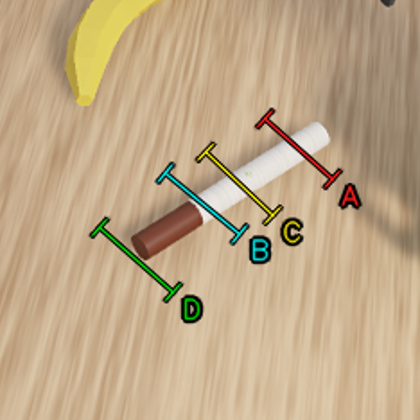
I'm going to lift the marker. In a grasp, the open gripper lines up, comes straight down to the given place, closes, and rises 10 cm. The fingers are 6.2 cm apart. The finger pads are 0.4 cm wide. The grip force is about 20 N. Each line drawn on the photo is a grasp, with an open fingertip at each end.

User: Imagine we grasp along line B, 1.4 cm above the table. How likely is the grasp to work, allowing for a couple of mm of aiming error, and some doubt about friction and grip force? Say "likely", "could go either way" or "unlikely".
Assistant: unlikely
